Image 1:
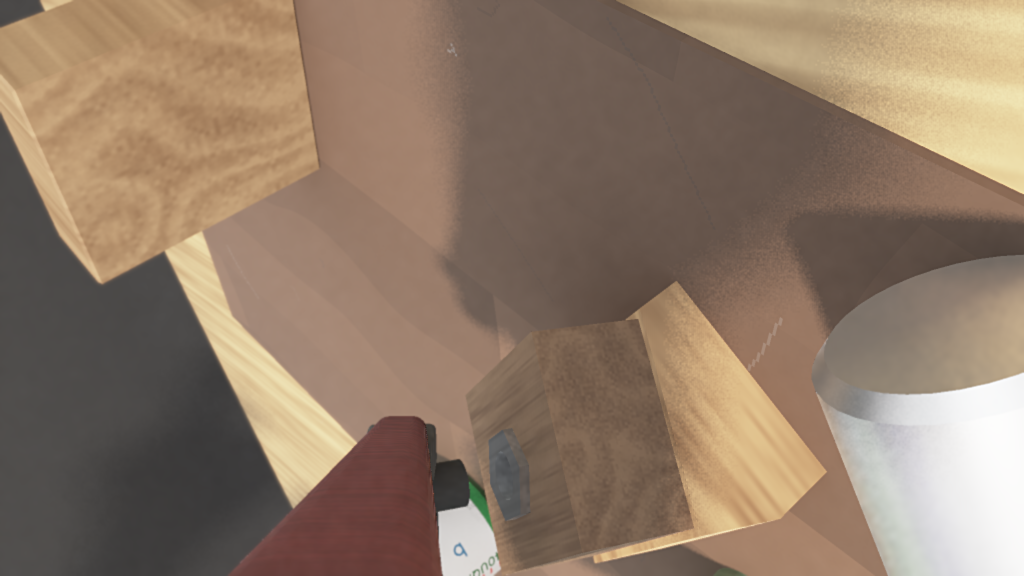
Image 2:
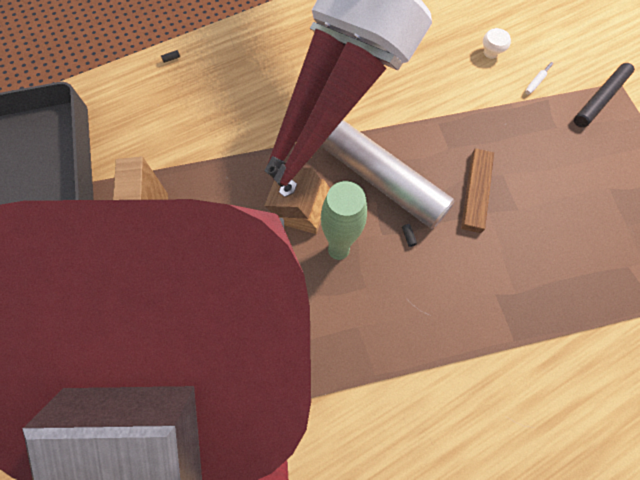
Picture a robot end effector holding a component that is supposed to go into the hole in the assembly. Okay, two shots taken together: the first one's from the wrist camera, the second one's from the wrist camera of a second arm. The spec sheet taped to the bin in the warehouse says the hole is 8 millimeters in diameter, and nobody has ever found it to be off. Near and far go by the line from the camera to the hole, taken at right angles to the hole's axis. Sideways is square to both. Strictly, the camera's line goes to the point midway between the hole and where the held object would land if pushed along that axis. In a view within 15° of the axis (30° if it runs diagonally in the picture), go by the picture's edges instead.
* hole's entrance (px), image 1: (504, 475)
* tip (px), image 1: (461, 482)
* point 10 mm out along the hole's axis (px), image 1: (446, 486)
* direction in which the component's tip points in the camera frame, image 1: [0.93, -0.10, 0.36]
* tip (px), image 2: (283, 182)
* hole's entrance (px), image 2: (287, 187)
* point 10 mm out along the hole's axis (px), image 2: (281, 180)
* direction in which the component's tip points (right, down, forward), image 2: [0.42, 0.46, 0.78]
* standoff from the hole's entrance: 0.73 cm
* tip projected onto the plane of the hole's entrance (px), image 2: (287, 187)
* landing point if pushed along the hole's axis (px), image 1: (503, 475)

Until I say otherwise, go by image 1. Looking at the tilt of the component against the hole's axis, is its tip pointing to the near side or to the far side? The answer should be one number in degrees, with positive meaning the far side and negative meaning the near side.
0

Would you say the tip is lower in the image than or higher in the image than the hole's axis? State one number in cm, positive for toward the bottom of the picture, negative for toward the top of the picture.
-0.01

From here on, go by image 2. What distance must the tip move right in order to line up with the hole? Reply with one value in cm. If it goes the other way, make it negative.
0.01
